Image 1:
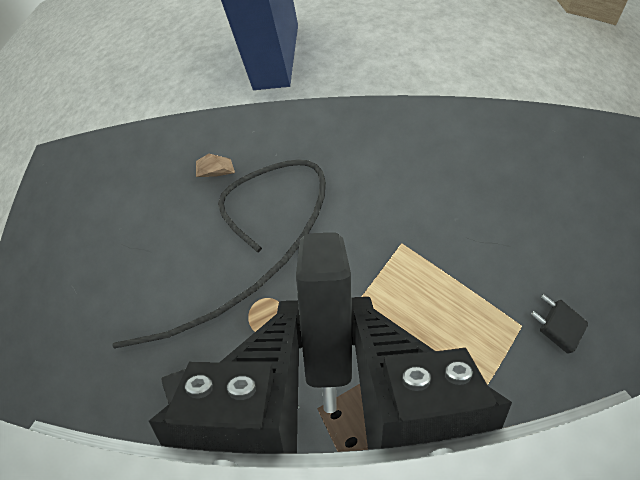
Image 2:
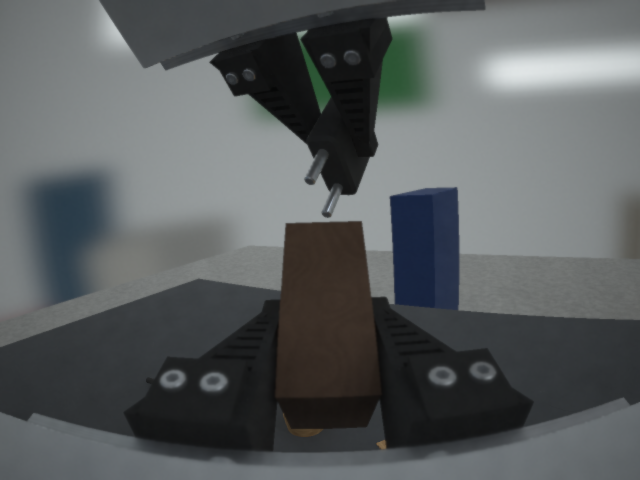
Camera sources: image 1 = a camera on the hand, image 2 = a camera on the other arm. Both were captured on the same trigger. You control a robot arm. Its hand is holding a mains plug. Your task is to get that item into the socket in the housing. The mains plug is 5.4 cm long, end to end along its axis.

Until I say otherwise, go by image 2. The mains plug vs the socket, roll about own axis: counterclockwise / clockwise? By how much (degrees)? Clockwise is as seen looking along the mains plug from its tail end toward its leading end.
17° clockwise

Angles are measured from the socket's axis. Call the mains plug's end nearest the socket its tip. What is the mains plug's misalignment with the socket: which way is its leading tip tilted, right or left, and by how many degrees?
Left, 20 degrees

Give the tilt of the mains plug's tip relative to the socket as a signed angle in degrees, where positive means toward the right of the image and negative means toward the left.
-20°

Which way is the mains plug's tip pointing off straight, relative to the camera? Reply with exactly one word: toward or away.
away

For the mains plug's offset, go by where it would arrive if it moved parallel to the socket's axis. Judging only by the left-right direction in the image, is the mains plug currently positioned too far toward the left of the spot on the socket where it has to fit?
No

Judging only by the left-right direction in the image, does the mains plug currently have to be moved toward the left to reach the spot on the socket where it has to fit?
Yes

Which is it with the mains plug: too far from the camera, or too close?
Too close to the camera, 4.3 mm.
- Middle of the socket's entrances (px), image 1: x=343, y=427
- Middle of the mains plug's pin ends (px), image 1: x=329, y=390
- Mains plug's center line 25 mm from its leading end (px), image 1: x=326, y=333
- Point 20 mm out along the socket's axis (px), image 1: x=321, y=395
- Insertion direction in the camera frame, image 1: [0.44, 0.86, 0.26]
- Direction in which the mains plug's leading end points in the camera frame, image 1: [0.05, 0.94, 0.34]
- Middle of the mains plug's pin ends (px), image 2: x=317, y=199
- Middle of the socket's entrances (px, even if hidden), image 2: x=308, y=254
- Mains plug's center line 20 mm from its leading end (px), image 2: x=334, y=162
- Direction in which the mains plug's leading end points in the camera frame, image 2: [-0.34, 0.81, -0.48]
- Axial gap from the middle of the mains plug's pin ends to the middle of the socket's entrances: 23.3 mm
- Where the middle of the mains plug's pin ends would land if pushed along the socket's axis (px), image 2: x=318, y=245
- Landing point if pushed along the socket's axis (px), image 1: x=354, y=429
